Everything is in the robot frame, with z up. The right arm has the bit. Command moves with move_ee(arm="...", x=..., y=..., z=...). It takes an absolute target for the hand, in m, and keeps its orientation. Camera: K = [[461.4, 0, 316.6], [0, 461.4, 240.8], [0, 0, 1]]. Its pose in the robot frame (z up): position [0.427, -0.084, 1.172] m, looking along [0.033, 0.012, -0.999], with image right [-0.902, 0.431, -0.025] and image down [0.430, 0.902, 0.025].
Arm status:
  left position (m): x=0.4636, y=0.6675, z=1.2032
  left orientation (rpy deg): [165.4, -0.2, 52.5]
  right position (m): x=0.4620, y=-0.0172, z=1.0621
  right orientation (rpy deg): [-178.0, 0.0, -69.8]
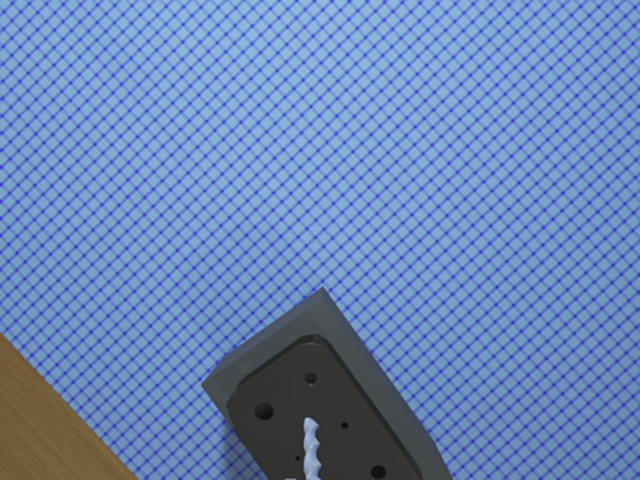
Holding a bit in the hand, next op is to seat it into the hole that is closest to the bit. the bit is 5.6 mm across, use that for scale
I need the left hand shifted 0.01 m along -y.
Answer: move_ee(arm="left", x=0.4636, y=0.6575, z=1.2032)
